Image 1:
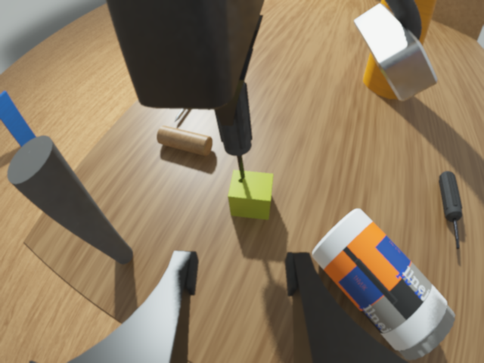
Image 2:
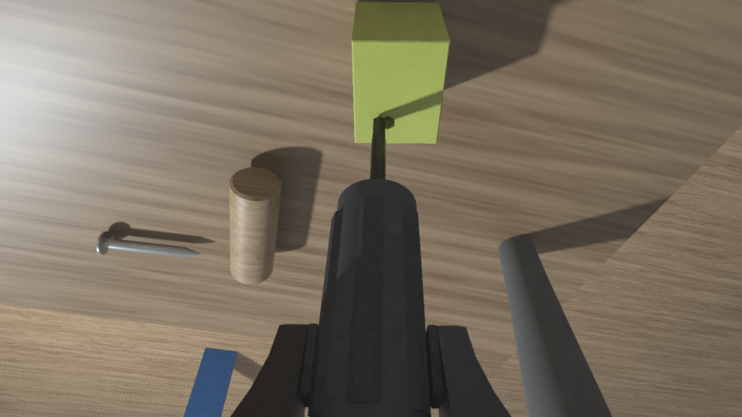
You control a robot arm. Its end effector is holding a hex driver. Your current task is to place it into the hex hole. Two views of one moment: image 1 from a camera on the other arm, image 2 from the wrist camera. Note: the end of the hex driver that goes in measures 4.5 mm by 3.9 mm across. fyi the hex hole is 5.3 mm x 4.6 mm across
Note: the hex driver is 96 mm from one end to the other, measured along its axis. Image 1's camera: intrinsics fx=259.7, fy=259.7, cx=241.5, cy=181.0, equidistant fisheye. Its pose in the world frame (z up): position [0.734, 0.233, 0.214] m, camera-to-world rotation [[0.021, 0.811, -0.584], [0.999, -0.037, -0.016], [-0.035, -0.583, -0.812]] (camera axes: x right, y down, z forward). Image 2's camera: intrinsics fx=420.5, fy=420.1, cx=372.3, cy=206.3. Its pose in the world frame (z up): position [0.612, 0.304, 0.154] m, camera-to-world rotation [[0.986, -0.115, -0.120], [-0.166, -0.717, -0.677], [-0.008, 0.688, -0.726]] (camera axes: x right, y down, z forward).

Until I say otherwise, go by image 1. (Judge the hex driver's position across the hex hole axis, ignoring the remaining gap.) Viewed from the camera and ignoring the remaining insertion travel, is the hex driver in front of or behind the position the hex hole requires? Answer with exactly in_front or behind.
behind
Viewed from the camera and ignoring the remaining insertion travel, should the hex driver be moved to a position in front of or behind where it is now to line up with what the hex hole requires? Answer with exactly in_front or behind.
in_front
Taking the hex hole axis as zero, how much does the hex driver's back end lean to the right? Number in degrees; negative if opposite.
-4
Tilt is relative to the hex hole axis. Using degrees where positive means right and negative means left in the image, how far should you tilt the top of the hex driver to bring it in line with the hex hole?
4°
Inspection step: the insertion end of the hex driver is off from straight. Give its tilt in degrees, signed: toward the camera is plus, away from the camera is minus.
2°
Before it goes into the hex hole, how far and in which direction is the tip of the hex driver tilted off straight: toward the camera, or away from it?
2° toward the camera
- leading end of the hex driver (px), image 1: (242, 177)
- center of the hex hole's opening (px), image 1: (240, 180)
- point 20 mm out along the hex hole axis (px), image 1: (239, 166)
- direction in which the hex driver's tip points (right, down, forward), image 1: [0.10, 0.60, 0.79]
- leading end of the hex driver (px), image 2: (379, 121)
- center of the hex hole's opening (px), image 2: (387, 122)
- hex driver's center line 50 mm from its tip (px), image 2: (376, 242)
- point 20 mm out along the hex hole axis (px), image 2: (389, 159)
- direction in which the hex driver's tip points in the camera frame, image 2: [0.03, -0.74, 0.68]
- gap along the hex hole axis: 1.2 mm
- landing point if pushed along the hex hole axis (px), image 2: (379, 119)
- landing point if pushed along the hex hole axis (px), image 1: (242, 178)
